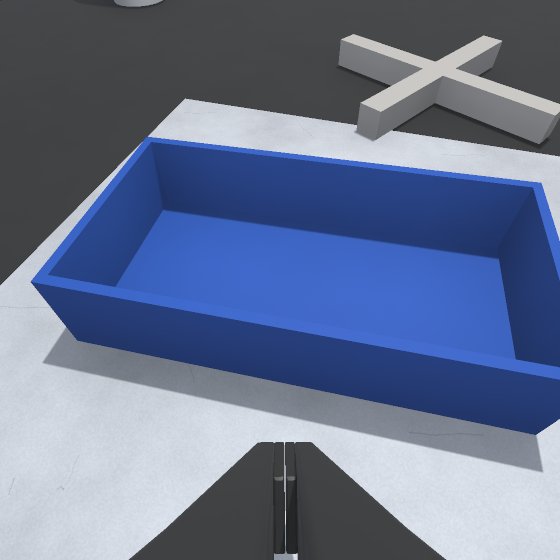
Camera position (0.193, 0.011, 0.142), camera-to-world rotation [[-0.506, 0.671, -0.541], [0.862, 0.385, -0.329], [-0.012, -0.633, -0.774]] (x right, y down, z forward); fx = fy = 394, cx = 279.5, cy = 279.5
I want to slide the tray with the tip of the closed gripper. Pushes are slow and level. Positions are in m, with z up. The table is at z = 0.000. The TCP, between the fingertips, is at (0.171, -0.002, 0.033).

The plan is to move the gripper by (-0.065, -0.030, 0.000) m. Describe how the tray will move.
It slides along with almost no turn.

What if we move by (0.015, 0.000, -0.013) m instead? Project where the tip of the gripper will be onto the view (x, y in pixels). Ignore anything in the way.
(255, 541)

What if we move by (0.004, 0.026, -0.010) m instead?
(366, 555)

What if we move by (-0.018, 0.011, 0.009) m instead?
(360, 420)
